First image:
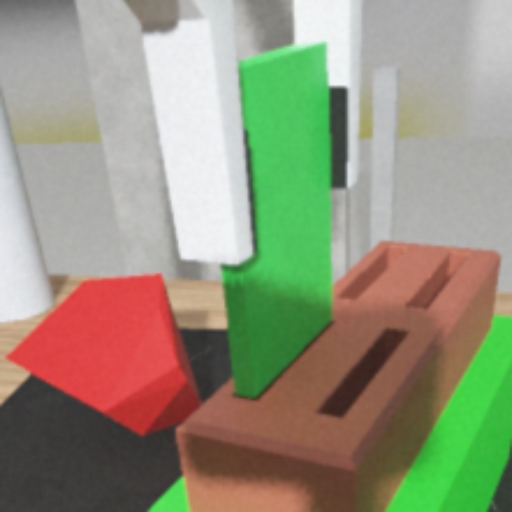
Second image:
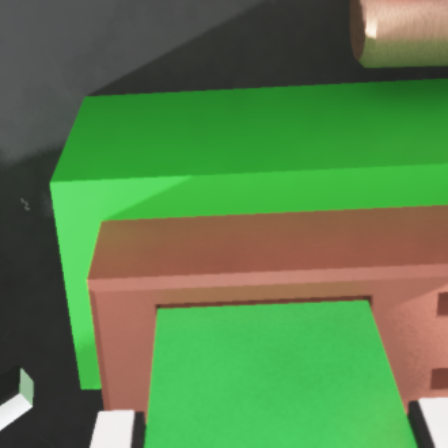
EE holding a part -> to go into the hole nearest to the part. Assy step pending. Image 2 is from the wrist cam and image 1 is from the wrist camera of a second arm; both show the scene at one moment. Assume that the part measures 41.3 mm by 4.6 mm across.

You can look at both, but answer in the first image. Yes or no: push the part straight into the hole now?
Yes. It's lined up and straight, so slide it straight in.
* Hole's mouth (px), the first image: [288, 354]
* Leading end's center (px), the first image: [288, 354]
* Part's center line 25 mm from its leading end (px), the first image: [281, 243]
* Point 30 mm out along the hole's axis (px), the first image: [281, 218]
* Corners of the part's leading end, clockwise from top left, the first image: [235, 395], [315, 317], [332, 319], [254, 398]
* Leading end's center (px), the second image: [262, 313]
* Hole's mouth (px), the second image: [264, 312]
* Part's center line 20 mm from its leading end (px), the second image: [270, 385]
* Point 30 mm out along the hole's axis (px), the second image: [278, 428]
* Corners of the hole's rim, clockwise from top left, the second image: [156, 305], [371, 296], [370, 319], [158, 328]
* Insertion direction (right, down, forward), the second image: [0.00, -0.40, 0.92]
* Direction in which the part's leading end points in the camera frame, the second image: [0.01, -0.39, 0.92]
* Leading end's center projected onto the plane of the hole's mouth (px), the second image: [262, 313]
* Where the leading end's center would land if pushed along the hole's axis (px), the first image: [288, 355]
